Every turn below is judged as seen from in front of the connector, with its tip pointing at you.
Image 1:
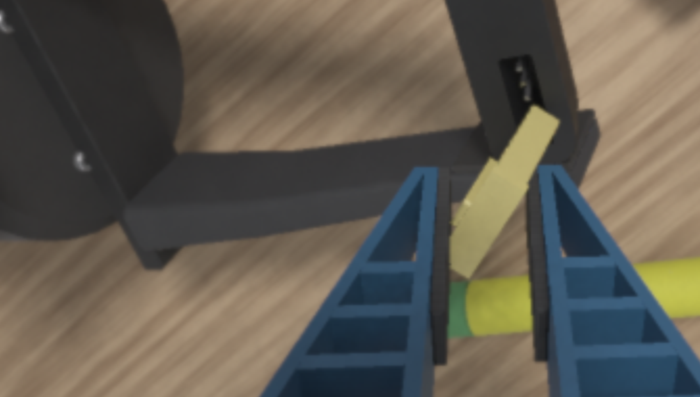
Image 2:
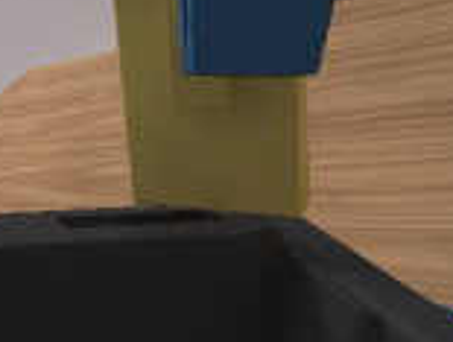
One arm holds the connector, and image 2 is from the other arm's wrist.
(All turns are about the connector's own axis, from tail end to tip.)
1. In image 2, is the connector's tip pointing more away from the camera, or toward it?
away

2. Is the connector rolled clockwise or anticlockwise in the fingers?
anticlockwise
